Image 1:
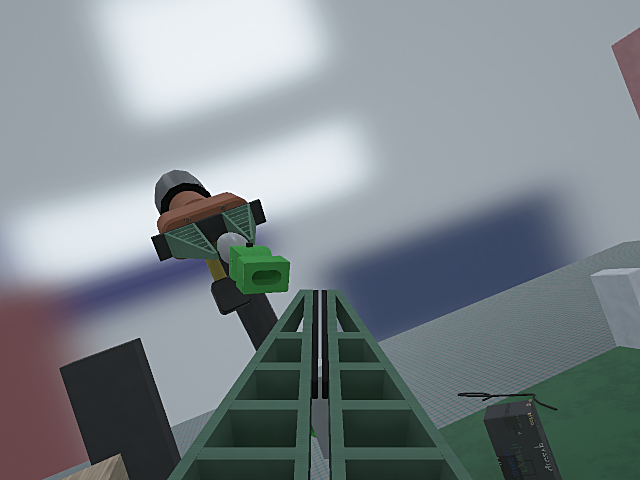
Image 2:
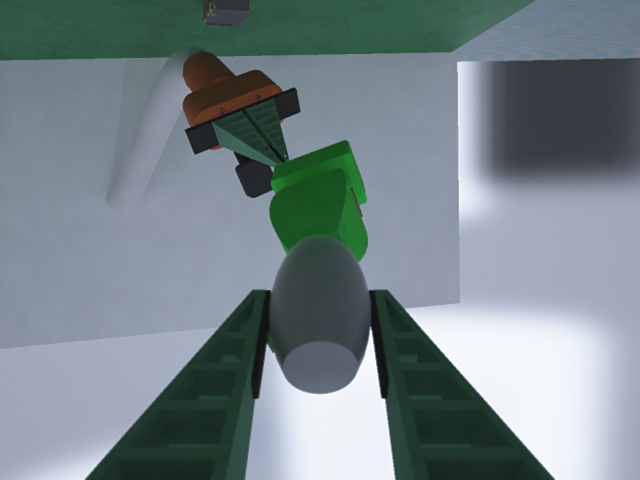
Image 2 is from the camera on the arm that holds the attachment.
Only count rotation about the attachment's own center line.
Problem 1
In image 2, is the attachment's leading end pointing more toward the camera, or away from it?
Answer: Away
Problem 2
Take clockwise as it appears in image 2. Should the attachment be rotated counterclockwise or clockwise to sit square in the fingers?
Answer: Clockwise
